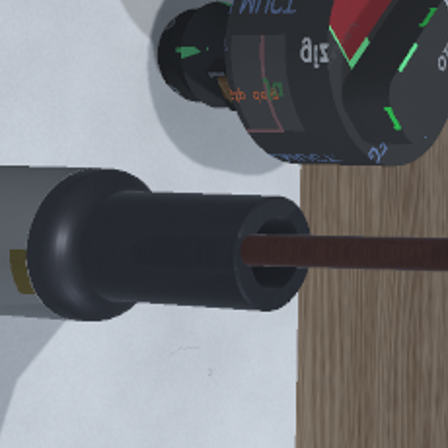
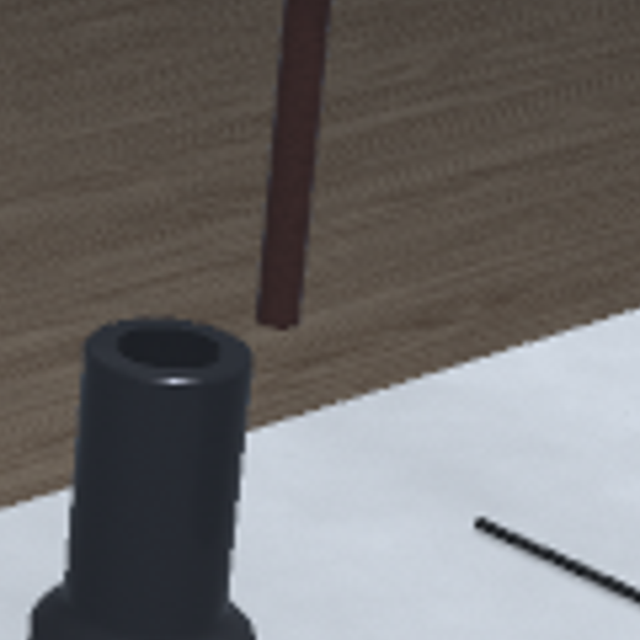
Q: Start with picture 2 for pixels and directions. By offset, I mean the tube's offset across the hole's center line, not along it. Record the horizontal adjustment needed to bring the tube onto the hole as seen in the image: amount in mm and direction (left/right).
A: 11.0 mm left

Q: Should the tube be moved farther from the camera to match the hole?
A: Yes
